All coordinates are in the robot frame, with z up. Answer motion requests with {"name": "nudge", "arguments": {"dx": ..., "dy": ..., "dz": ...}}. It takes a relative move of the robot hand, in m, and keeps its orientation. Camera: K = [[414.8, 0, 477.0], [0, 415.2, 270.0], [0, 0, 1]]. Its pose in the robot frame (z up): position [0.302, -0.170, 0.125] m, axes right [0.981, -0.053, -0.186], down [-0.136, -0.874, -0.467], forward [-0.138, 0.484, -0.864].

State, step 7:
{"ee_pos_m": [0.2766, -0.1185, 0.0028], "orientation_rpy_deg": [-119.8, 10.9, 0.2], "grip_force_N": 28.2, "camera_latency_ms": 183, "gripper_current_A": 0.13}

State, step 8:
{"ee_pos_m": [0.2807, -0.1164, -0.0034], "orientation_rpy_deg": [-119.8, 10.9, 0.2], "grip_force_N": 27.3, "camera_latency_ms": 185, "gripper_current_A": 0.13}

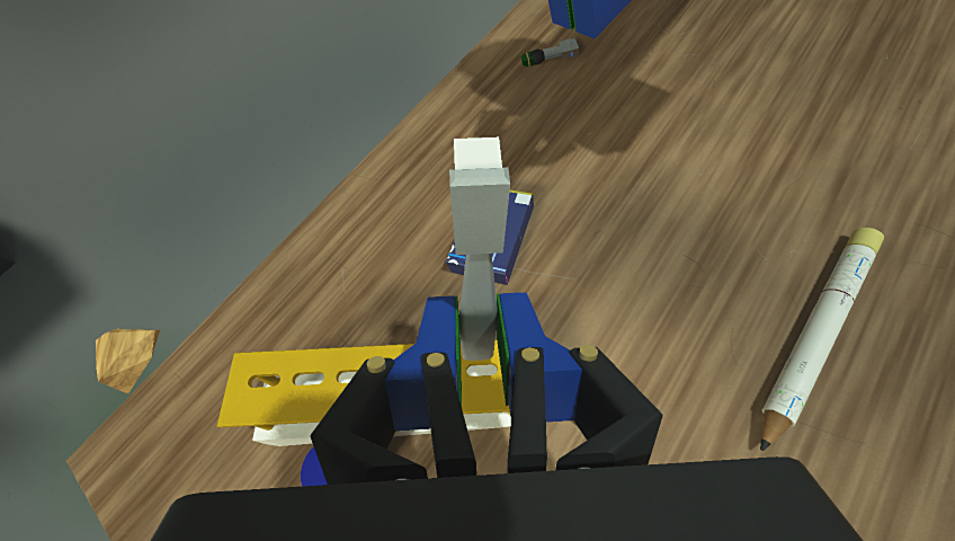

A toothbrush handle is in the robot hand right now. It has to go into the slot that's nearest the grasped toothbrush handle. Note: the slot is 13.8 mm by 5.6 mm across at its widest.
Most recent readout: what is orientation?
[-119.8, 10.9, 0.2]
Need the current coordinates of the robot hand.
[0.2807, -0.1164, -0.0034]
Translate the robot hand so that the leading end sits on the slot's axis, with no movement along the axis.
{"name": "nudge", "arguments": {"dx": 0.0018, "dy": -0.0016, "dz": -0.0003}}
